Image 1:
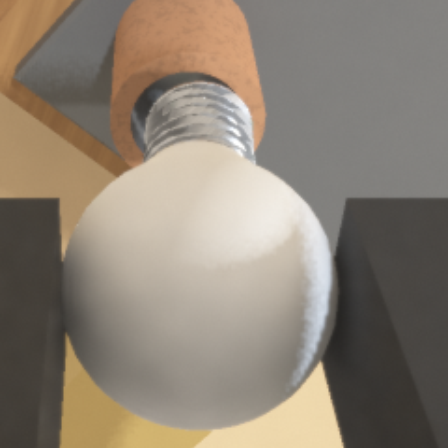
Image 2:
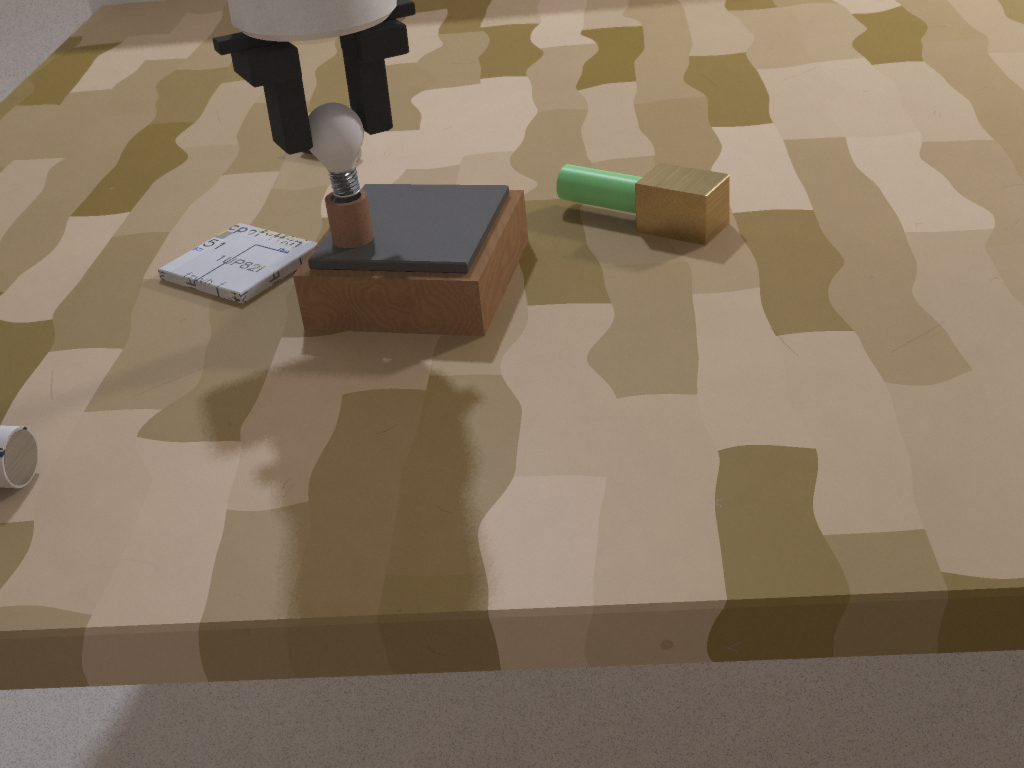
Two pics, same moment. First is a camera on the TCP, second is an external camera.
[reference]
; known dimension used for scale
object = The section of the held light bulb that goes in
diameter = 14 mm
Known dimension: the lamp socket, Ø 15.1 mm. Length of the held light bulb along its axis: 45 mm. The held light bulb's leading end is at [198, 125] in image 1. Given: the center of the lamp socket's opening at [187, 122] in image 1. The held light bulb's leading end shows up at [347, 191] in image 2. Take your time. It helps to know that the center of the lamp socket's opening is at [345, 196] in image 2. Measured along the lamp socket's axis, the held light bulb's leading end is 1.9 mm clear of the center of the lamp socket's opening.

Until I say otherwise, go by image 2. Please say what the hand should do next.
Swing the held light bulb's back end 2 degrees right and 2 degrees farther from the camera, pivoting on its leading end. Move the held light bulb 0.1 cm left and 0.1 cm closer to the camera. Then guide it straight in.
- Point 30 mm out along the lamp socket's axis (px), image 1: [197, 272]
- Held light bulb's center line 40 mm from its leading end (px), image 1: [196, 357]
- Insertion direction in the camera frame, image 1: [0.03, -0.62, 0.78]
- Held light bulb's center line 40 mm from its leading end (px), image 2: [329, 114]
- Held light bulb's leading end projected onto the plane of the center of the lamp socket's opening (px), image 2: [347, 195]
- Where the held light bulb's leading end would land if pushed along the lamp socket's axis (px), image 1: [198, 117]
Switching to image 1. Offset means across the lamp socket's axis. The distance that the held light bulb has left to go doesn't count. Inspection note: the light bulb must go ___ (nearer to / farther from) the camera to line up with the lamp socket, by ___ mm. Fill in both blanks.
Farther from, 1 mm
